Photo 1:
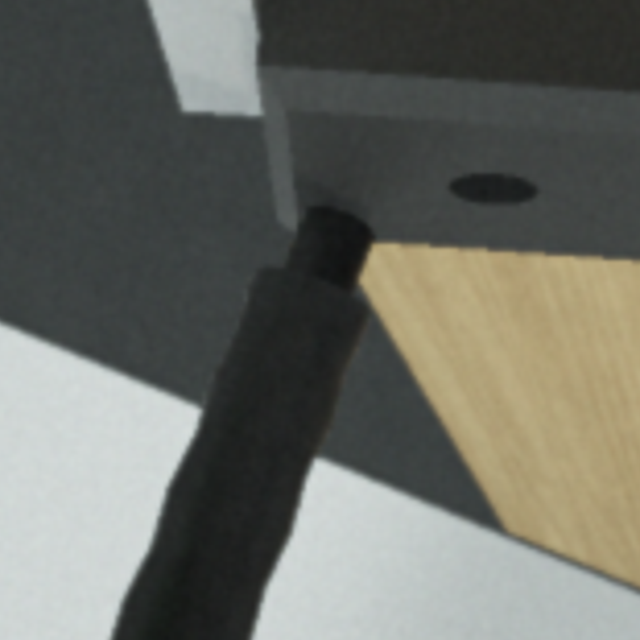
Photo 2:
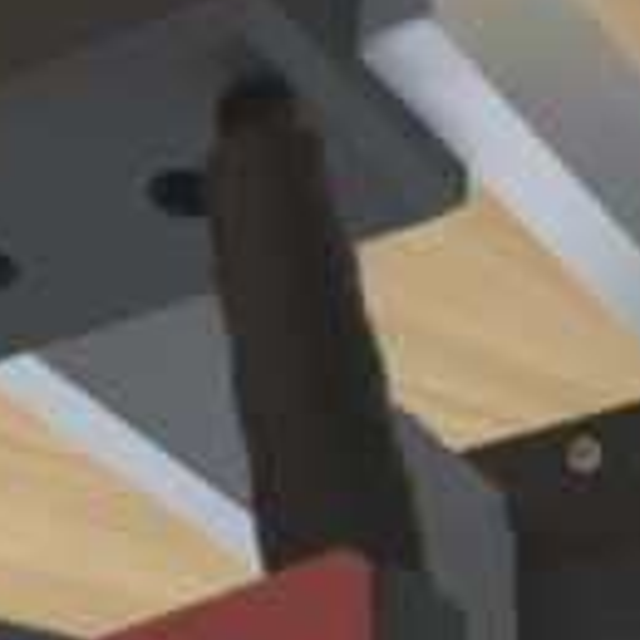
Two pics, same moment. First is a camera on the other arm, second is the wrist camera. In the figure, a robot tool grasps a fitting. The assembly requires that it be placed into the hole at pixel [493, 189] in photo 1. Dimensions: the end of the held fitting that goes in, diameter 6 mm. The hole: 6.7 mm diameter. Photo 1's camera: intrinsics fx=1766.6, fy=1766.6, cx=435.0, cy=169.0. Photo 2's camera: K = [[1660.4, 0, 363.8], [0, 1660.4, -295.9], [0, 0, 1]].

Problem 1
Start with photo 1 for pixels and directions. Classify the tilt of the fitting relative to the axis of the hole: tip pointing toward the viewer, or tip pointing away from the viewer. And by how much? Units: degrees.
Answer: away, 2°

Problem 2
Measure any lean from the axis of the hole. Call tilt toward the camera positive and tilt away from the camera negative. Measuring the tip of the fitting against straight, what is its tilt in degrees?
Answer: -2°

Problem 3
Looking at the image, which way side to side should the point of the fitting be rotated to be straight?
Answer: Left

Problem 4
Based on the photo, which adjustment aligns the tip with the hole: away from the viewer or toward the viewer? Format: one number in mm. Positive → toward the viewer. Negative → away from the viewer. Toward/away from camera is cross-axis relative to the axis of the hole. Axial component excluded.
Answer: 7.5

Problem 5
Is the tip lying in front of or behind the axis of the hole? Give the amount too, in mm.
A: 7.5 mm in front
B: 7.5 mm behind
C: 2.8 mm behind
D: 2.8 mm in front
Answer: B

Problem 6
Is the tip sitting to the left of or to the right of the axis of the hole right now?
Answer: left
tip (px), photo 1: (340, 223)
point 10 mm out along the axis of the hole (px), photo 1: (486, 318)
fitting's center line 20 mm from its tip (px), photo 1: (248, 461)
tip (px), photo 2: (254, 107)
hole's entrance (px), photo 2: (189, 193)
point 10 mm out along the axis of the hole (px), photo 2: (174, 308)
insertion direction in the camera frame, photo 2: [0.03, -0.63, 0.77]
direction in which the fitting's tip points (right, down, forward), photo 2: [-0.20, -0.53, 0.82]
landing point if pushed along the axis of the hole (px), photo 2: (255, 98)
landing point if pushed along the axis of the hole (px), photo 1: (340, 212)
